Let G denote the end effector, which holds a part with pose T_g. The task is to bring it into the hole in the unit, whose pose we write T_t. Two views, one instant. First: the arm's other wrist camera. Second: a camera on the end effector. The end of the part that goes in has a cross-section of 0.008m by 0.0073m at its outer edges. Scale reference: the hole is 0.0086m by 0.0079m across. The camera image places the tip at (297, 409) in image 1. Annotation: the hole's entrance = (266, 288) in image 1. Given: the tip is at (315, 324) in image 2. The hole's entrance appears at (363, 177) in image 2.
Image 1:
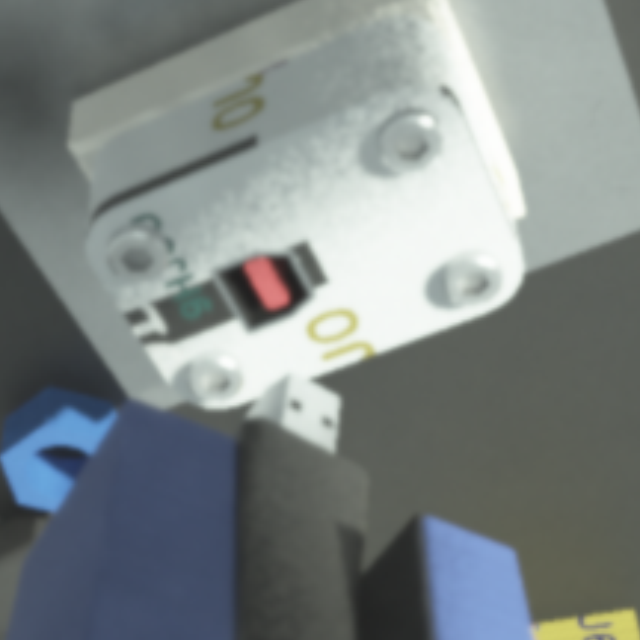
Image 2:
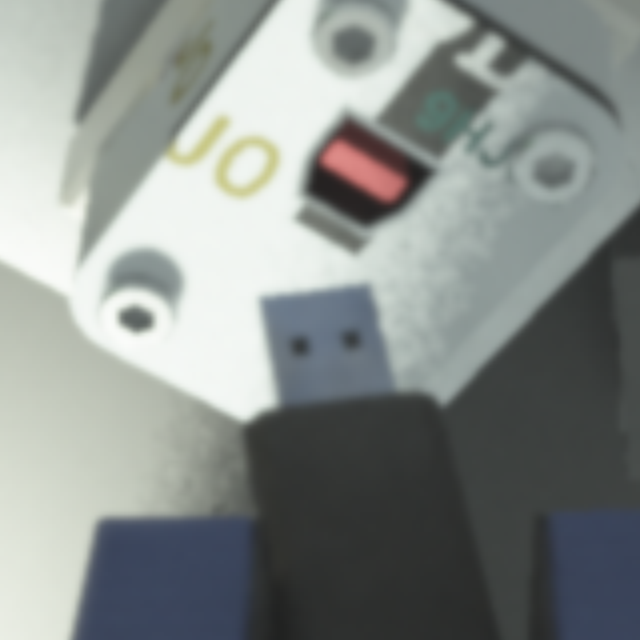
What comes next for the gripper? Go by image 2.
Swing the part's tail end 10° to the left and 4° nearer to the camera, pivoting on its tip. Twist it 36° clockwise, as seen from its tail end. Move the part 3.2 mm to the right. Then slide it straight in.
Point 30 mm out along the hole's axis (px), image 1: (273, 481)
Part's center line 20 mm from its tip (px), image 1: (280, 527)
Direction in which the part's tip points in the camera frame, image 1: [0.09, -0.62, 0.78]
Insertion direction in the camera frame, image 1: [-0.02, -0.73, 0.68]
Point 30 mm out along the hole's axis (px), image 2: (358, 443)
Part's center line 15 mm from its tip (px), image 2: (348, 480)
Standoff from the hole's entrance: 17.8 mm
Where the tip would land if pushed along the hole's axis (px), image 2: (321, 175)
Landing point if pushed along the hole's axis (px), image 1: (291, 301)
